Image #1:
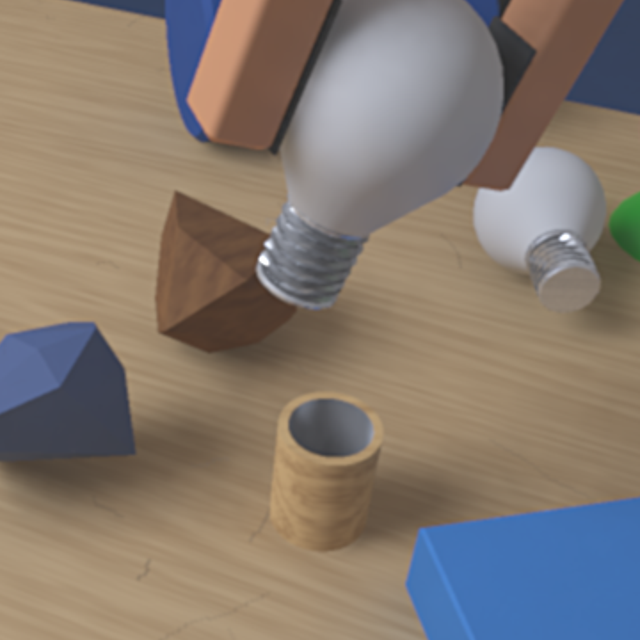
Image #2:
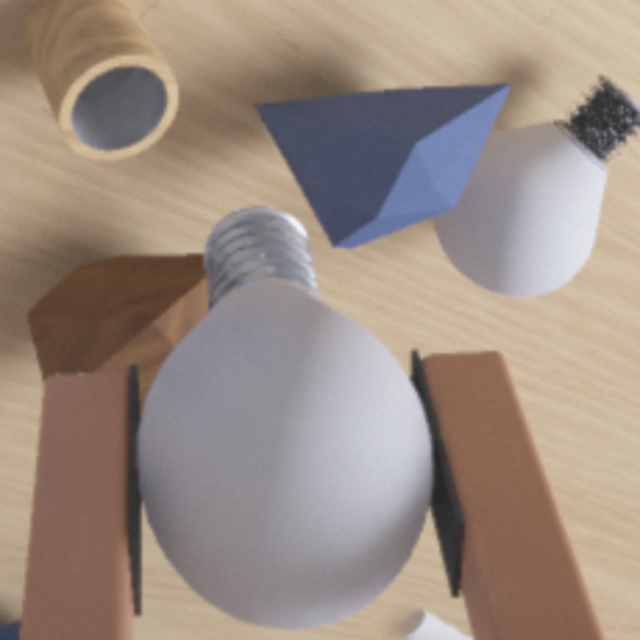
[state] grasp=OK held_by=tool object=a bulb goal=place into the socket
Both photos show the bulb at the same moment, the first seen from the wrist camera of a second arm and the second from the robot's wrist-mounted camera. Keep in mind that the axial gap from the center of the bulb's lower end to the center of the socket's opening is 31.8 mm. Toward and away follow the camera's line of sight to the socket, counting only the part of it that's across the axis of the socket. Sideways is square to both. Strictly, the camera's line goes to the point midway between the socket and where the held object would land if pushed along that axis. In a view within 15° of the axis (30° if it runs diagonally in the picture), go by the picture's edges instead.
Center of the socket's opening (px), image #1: (330, 427)
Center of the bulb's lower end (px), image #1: (295, 284)
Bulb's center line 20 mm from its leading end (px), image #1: (349, 173)
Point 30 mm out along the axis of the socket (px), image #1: (350, 291)
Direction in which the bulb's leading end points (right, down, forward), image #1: [-0.34, 0.73, 0.60]
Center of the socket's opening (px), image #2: (120, 108)
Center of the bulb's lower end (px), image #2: (256, 245)
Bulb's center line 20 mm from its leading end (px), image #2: (271, 365)
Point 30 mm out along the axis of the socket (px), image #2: (189, 241)
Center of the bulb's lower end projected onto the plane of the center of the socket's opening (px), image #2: (174, 106)
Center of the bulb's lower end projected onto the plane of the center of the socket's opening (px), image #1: (281, 428)

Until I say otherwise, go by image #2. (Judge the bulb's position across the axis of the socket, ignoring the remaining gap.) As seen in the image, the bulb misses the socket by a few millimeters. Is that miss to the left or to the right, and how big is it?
To the right, 7.4 mm

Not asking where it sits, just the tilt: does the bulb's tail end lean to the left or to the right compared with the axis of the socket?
Left

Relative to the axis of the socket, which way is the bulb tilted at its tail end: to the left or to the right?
Left

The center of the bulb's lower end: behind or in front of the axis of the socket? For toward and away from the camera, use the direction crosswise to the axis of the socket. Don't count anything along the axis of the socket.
Behind

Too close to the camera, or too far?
Too far.

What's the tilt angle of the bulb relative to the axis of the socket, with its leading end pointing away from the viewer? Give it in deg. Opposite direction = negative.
9

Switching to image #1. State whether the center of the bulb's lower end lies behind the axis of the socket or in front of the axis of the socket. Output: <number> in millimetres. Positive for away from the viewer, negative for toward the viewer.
-2.0

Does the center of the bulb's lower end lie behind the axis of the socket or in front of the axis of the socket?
In front
